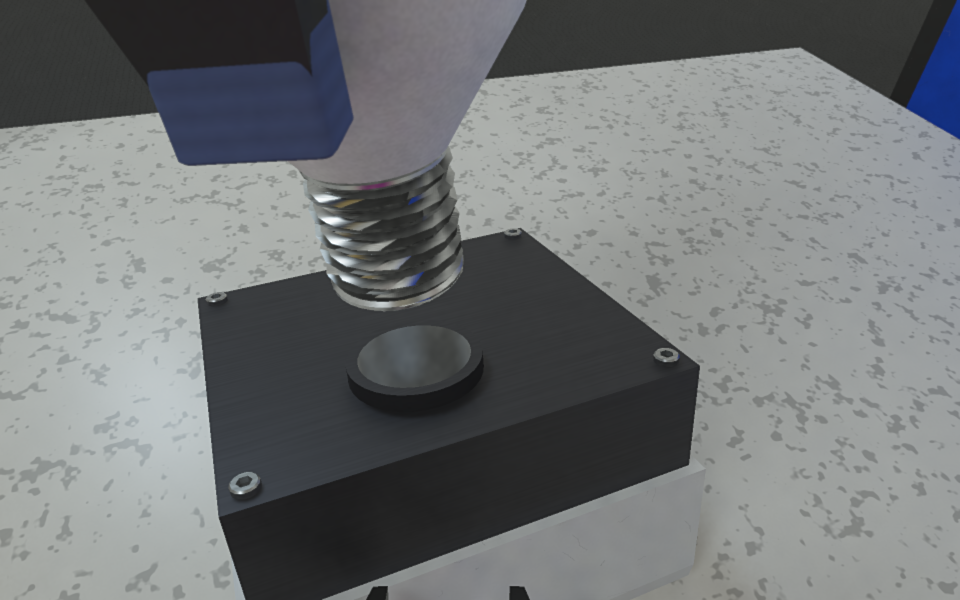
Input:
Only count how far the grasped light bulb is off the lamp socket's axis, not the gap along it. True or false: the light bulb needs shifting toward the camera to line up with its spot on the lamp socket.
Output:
False
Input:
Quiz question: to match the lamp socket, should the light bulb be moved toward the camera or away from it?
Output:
Away from it
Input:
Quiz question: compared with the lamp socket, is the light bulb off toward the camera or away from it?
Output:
Toward it
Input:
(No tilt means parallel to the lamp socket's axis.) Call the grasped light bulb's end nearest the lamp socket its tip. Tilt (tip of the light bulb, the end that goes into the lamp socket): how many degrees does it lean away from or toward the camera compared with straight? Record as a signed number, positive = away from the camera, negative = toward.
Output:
10°
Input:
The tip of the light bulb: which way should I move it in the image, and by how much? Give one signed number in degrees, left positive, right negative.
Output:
3°
